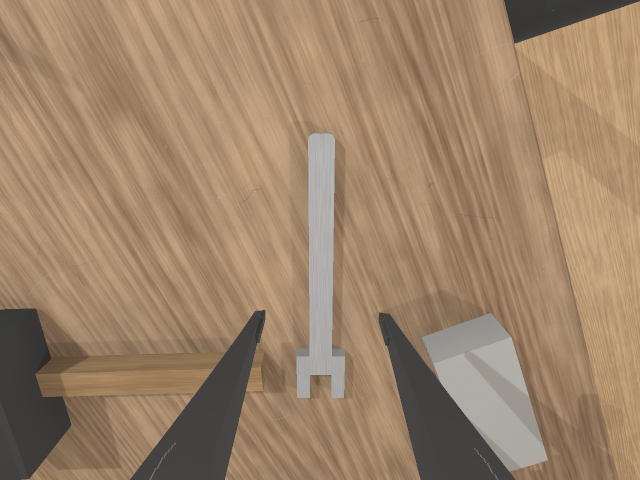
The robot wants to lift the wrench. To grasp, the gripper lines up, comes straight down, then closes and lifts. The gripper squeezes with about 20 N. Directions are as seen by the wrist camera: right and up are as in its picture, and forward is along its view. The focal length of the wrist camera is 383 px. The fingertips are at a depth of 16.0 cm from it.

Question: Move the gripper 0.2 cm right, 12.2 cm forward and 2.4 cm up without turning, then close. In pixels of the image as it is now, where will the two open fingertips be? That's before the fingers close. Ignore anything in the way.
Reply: (291, 249) and (355, 250)

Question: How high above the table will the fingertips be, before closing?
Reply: 0.6 cm

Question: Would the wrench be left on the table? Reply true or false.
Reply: false

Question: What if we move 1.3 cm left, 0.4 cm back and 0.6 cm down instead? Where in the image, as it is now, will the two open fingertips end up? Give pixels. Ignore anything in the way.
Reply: (232, 331) and (348, 333)

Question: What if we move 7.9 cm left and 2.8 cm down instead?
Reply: (75, 380) and (188, 382)

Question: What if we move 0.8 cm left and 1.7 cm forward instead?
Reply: (253, 307) and (355, 309)

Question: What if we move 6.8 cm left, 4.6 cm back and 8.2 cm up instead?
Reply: (15, 68) and (174, 72)
